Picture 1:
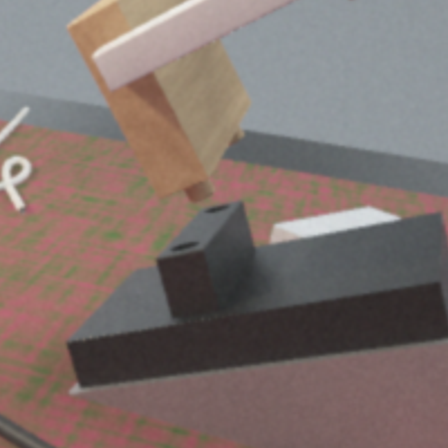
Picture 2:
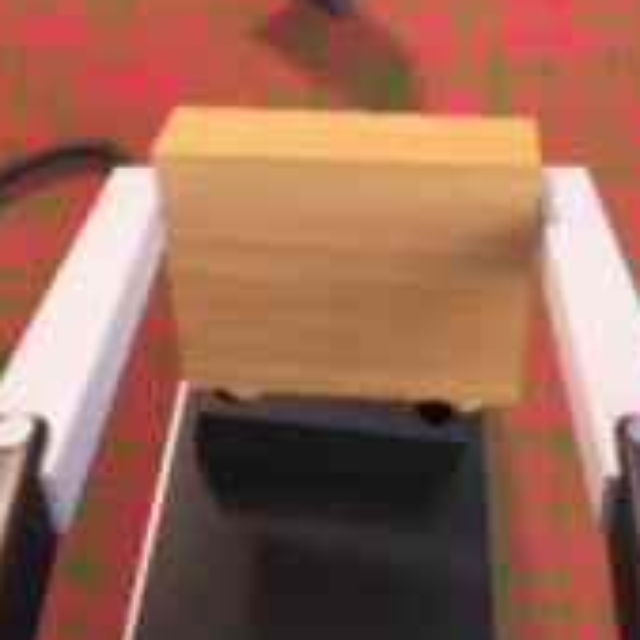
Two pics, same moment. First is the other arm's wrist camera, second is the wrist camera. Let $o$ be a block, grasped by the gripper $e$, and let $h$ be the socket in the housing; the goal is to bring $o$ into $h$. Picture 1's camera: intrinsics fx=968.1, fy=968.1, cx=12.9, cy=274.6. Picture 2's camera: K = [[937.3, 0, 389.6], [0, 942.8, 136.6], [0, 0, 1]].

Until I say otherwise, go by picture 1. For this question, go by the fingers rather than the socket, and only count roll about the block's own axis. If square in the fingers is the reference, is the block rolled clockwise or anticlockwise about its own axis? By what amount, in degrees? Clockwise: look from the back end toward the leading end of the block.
Clockwise, 4 degrees

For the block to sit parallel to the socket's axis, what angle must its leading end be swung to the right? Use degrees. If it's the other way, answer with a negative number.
-12

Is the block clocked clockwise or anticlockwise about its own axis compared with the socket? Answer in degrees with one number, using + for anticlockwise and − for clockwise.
-3

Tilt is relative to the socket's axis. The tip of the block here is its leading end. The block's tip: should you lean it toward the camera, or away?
toward

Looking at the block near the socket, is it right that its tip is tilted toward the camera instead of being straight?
No
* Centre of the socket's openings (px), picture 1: (202, 226)
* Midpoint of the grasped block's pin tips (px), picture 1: (219, 167)
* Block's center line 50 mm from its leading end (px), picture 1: (138, 12)
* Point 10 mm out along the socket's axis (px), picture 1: (193, 194)
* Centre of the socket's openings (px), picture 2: (335, 398)
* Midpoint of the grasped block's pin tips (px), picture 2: (355, 392)
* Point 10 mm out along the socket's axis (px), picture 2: (341, 370)
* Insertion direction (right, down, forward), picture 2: [-0.15, 0.75, 0.65]
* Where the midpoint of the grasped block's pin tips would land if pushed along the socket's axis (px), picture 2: (345, 436)
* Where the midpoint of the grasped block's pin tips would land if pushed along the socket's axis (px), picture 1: (232, 218)
